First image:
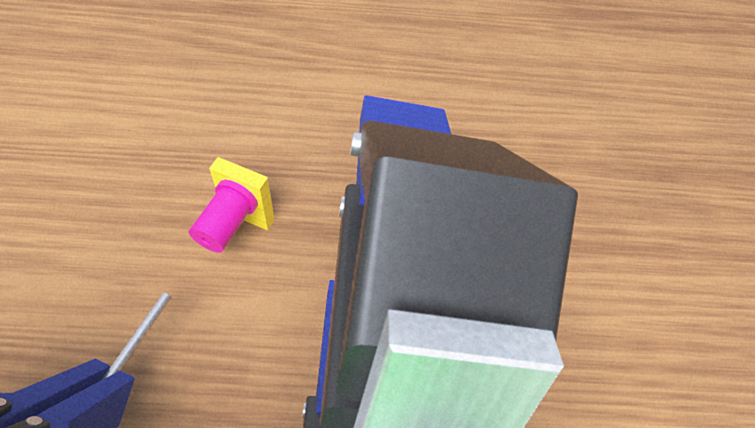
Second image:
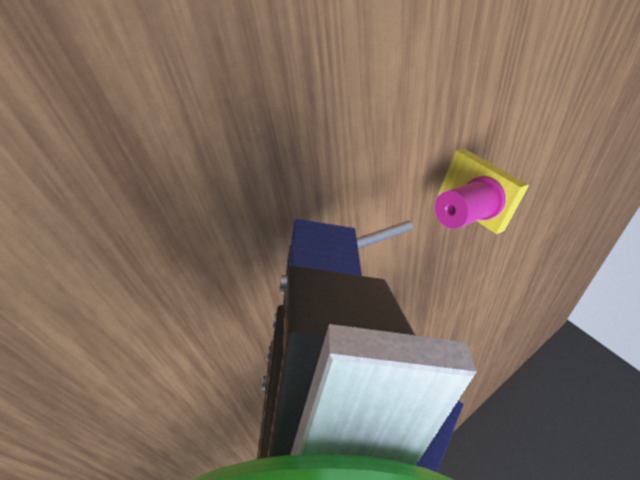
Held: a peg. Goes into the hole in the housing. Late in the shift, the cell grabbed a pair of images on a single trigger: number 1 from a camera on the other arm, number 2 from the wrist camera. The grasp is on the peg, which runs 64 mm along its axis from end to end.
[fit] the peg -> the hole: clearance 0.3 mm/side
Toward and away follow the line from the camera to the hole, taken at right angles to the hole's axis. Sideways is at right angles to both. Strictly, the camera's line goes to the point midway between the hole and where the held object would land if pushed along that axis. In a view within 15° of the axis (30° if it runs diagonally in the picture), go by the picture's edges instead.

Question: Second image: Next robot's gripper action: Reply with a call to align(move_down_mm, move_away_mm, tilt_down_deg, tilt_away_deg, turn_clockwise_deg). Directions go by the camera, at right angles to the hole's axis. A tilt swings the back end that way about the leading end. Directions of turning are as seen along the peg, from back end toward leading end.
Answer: align(-0.2, 0.2, 0, 0, 0)
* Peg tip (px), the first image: (167, 295)
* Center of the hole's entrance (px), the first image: (205, 241)
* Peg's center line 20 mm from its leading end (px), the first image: (140, 333)
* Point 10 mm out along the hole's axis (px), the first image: (194, 257)
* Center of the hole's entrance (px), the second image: (450, 210)
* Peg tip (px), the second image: (408, 225)
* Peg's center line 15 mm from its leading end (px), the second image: (385, 233)
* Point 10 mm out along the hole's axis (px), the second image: (438, 214)
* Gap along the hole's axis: 31.6 mm
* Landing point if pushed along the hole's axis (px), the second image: (451, 210)
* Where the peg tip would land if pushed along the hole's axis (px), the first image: (205, 240)
